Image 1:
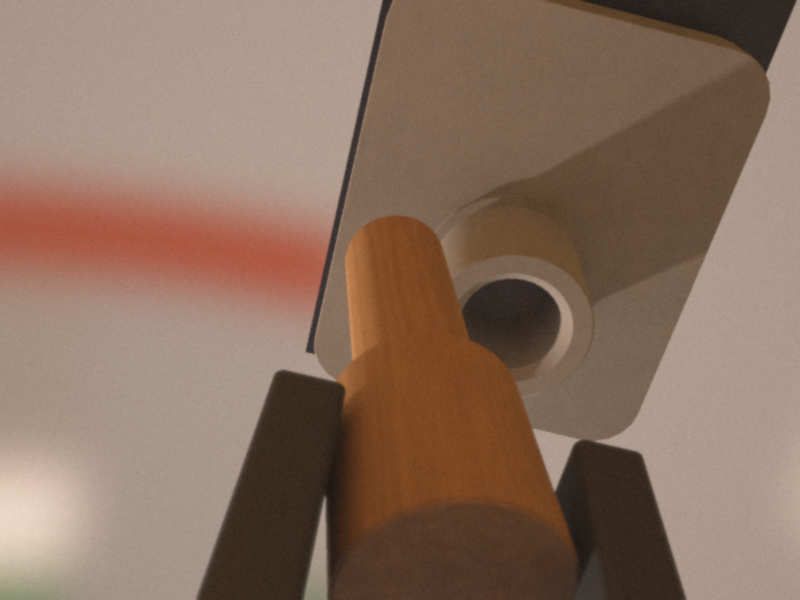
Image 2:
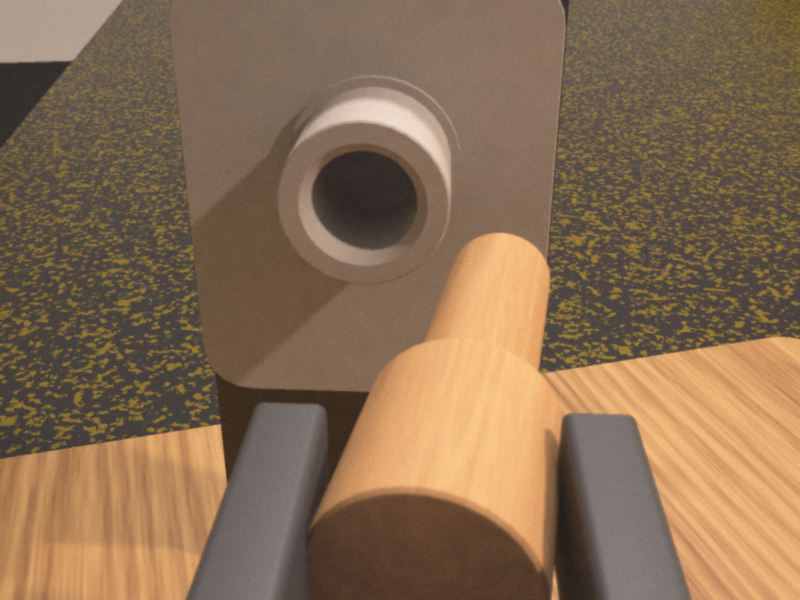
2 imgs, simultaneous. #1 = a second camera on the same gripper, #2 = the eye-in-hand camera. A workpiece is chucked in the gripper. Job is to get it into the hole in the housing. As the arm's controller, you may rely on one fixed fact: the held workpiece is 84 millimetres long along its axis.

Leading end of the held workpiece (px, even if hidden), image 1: (393,256)
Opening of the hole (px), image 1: (511,329)
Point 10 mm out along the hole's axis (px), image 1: (513,354)
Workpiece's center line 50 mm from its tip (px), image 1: (422,412)
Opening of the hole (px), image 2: (362,206)
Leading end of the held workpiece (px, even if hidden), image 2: (501,274)
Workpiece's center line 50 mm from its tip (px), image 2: (464,420)
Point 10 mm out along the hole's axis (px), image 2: (357,226)
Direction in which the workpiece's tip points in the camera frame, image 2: [0.20, -0.43, 0.88]
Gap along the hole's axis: 4.3 mm
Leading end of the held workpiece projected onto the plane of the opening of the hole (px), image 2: (500,265)
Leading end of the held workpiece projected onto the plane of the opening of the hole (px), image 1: (395,247)
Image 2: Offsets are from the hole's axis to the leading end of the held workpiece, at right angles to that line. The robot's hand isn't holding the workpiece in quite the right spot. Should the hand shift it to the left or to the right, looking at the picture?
It should shift it to the left.
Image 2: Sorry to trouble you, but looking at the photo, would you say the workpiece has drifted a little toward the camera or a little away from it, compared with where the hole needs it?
away
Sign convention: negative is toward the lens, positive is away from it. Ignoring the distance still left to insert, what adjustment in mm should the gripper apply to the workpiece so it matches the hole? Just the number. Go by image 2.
-10.3
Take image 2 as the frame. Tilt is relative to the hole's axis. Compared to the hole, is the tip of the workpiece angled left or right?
Right.
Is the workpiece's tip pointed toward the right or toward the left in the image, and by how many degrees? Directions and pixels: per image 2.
Toward the right, 8°
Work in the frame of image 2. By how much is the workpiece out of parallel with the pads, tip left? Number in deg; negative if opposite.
-8
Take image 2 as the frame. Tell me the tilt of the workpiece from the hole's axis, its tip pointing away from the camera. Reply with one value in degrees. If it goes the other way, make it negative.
0
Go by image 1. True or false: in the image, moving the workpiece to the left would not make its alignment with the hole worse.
False
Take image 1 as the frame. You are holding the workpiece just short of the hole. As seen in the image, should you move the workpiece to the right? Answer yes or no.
Yes
